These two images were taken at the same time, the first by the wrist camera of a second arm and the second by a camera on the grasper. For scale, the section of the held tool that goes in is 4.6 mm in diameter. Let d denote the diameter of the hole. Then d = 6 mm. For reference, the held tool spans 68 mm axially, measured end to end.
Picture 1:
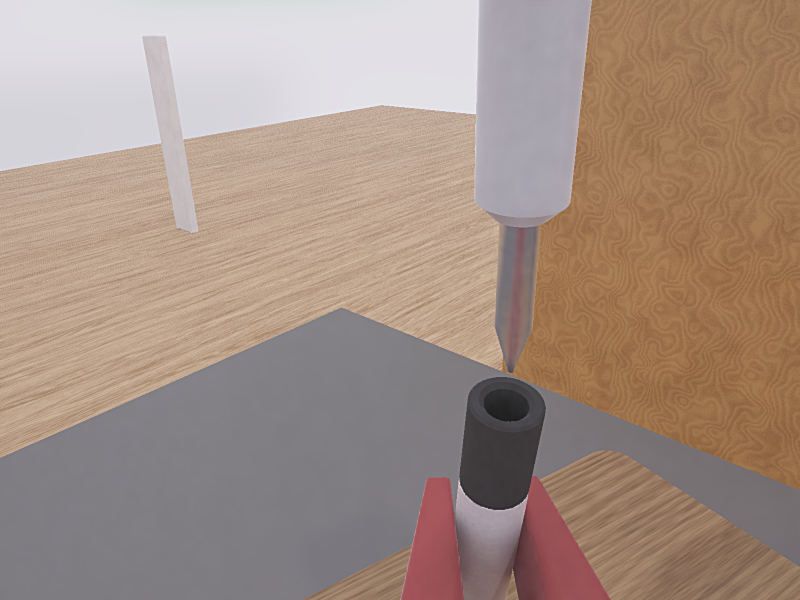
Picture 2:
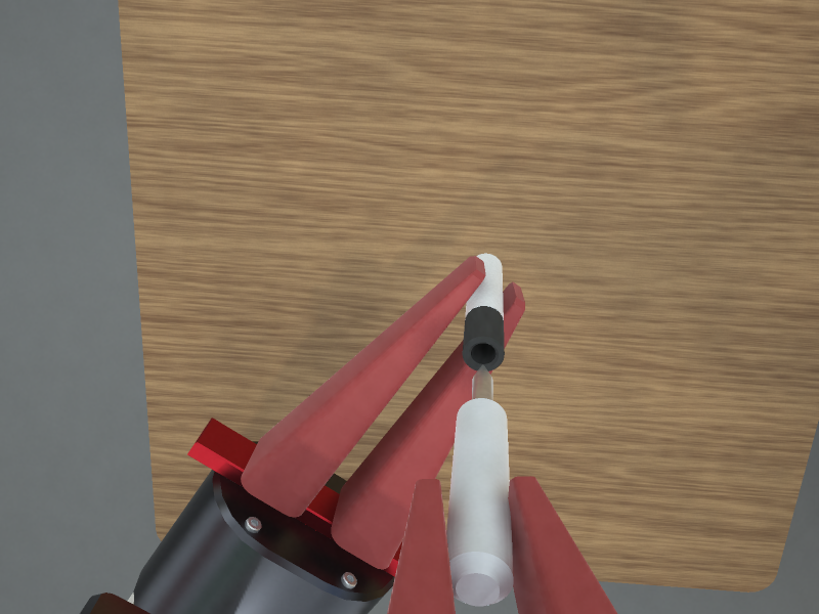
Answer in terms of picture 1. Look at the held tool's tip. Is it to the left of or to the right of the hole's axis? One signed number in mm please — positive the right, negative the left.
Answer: -0.1
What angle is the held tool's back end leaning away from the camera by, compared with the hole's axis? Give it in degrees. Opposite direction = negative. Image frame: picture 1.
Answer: 4
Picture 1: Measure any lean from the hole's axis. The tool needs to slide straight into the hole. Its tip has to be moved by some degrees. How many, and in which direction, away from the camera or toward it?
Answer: 4 degrees, away from the camera.
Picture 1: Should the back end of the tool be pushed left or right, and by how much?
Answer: Right, 4°
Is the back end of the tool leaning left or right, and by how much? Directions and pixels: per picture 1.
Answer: Left, 4°
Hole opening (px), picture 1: [506, 401]
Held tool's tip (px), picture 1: [510, 371]
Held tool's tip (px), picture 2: [483, 366]
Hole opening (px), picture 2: [483, 355]
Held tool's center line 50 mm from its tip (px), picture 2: [479, 507]
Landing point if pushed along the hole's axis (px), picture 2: [483, 354]
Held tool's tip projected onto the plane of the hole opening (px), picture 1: [506, 400]
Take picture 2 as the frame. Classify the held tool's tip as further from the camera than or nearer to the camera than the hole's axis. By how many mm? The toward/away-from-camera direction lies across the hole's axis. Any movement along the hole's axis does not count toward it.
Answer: Nearer, 0.2 mm
